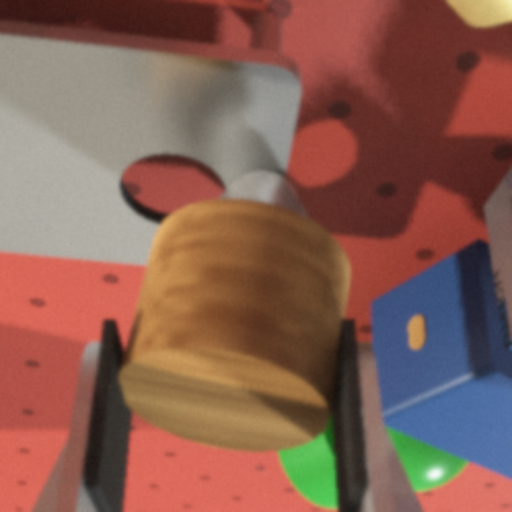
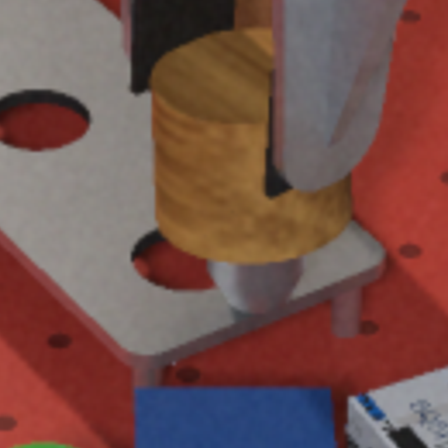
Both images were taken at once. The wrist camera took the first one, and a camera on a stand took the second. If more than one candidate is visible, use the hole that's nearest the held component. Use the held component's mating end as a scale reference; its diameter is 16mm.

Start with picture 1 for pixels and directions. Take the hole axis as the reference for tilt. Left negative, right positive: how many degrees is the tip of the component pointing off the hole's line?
6°

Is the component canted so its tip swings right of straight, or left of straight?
Right

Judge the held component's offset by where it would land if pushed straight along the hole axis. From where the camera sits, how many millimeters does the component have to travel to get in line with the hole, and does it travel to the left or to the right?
15.4 mm, to the left

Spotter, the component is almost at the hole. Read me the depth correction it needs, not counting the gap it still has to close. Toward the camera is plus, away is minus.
-3.3 mm
